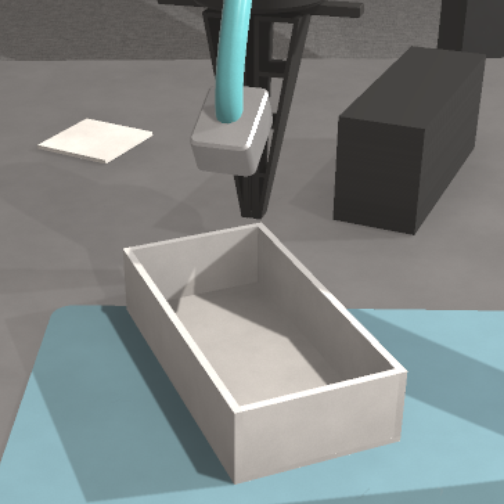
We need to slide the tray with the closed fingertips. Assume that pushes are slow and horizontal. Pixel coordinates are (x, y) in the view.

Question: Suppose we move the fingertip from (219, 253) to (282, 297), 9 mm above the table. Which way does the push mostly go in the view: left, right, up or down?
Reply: right

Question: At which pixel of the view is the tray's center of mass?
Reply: (249, 346)

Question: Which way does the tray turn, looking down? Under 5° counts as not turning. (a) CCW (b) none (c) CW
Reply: c
